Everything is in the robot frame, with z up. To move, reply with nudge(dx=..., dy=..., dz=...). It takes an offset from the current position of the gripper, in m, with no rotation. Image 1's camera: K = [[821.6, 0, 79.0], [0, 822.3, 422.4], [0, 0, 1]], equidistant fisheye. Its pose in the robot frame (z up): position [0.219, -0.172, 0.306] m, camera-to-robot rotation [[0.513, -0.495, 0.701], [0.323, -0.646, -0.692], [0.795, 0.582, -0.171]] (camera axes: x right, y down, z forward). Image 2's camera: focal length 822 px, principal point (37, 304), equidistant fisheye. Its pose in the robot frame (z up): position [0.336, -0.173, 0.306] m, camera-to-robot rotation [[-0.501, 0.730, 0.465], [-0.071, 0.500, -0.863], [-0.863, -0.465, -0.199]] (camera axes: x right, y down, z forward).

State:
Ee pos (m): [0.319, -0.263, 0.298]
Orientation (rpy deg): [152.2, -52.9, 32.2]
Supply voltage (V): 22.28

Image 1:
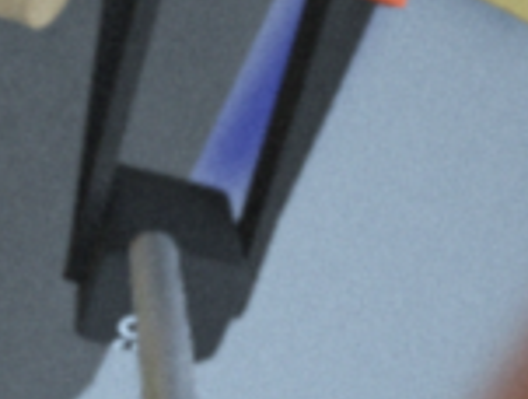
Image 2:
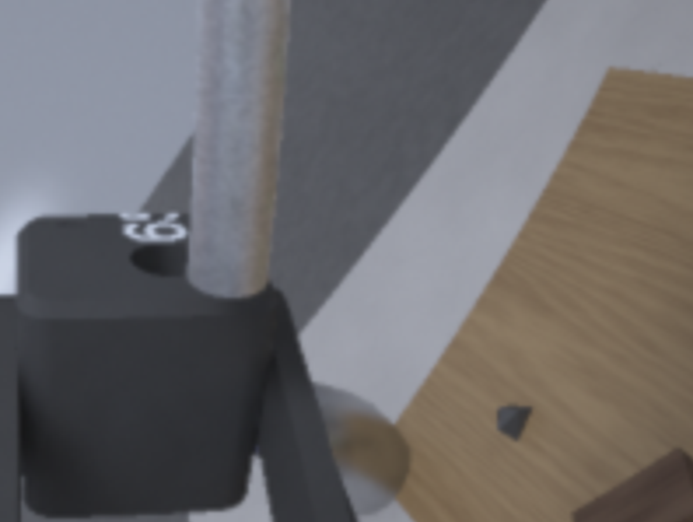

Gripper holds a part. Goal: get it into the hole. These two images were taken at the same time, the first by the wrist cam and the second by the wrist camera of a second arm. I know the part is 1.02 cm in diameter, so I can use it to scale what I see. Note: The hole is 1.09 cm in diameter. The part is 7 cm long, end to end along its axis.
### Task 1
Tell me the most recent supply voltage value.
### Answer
22.28 V
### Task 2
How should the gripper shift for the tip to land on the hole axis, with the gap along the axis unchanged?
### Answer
nudge(dx=0.003, dy=-0.017, dz=0.005)
